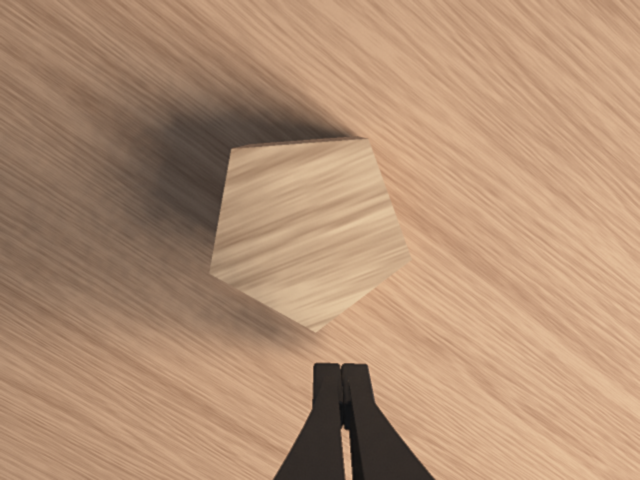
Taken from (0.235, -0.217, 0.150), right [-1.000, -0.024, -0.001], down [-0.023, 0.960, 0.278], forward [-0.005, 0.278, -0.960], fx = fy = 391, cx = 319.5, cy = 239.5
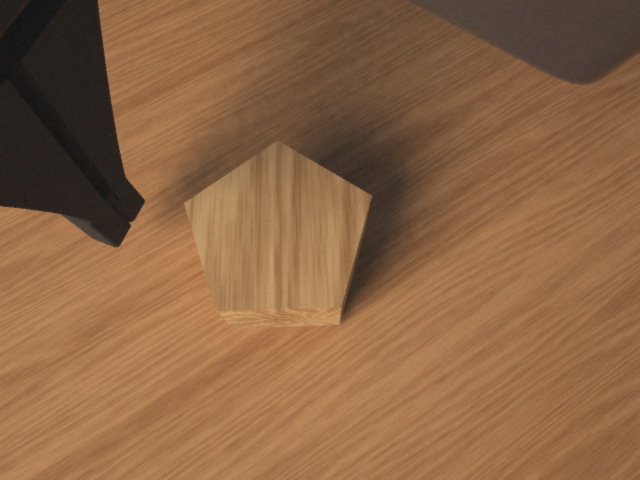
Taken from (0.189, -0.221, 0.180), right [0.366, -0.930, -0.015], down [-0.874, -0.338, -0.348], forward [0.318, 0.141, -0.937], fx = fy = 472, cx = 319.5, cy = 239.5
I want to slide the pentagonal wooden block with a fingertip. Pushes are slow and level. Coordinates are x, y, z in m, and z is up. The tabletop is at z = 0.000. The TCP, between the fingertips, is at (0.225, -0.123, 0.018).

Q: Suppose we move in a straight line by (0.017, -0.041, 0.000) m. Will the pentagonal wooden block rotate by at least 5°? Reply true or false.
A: true

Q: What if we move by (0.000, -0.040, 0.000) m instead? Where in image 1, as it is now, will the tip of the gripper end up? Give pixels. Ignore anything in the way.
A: (344, 279)

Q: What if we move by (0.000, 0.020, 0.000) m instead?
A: (338, 417)
